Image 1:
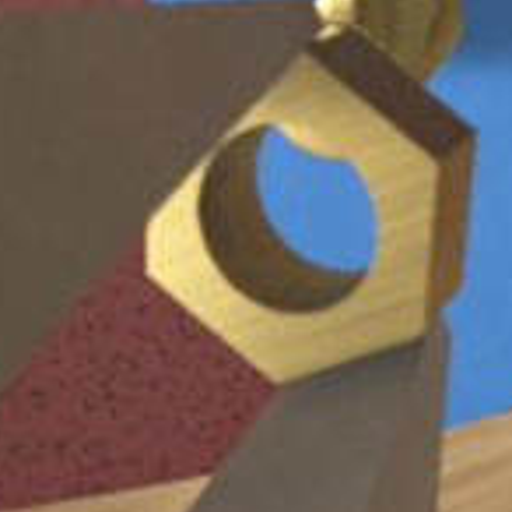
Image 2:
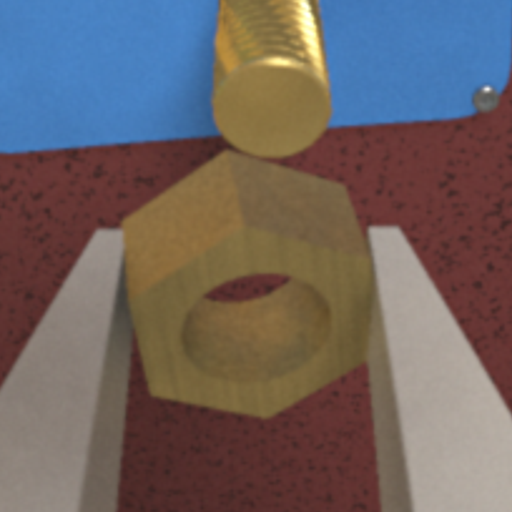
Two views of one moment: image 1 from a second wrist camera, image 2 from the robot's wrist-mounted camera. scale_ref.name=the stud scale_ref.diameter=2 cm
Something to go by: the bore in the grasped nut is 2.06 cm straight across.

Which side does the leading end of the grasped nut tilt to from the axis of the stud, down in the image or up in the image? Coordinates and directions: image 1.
down

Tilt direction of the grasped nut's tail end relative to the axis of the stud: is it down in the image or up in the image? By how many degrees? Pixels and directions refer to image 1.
up, 8°
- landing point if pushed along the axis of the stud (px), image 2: [240, 152]
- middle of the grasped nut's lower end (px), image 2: [239, 250]
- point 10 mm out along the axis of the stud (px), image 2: [273, 146]
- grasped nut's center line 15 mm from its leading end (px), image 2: [254, 320]
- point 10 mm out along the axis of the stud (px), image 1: [304, 116]
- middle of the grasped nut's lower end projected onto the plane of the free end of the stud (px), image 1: [393, 112]

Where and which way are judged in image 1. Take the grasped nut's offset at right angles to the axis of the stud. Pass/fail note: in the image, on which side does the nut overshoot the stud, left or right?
Right

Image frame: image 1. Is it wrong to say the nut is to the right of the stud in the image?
No

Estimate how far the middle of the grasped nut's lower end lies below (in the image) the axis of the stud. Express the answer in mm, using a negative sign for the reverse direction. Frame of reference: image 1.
3

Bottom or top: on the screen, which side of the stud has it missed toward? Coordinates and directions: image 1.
bottom
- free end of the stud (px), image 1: [327, 91]
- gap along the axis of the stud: 26 mm
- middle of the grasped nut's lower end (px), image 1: [338, 183]
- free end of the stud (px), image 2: [272, 111]
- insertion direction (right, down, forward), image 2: [0.01, -0.63, 0.78]
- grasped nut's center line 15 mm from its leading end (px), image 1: [291, 216]
